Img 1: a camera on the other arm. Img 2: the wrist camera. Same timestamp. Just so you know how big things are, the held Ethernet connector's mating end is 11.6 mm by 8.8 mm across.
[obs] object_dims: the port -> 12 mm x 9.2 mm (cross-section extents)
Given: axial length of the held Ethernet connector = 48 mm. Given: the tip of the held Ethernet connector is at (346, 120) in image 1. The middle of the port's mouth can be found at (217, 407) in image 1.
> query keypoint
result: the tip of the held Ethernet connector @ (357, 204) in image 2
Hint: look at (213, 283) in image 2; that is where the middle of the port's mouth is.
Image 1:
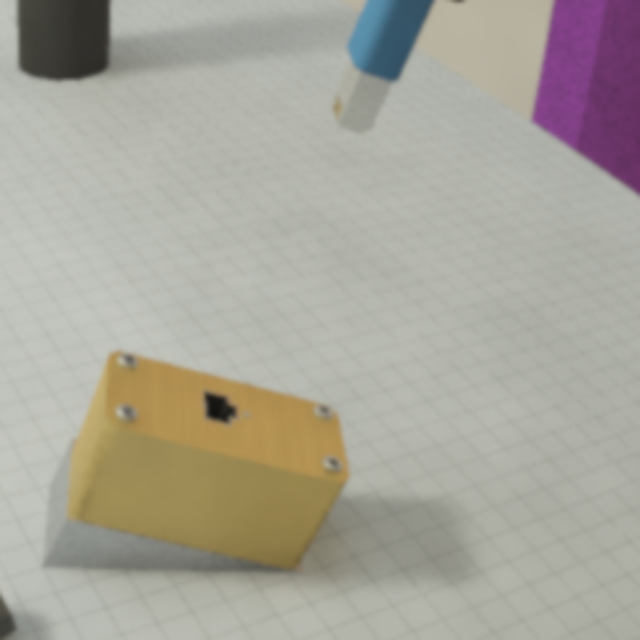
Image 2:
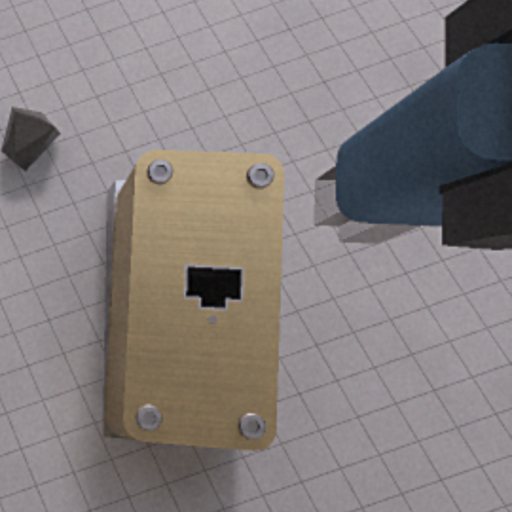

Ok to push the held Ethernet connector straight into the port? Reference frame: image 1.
Yes. It's lined up and straight, so slide it straight in.
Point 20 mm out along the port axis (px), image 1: (243, 350)
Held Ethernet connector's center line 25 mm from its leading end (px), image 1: (388, 26)
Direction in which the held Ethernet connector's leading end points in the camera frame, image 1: [-0.29, 0.74, 0.60]
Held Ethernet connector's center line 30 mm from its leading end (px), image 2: (458, 151)
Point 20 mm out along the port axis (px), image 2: (235, 271)
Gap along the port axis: 89.7 mm
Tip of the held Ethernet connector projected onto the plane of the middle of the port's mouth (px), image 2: (213, 283)
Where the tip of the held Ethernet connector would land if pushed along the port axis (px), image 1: (217, 407)
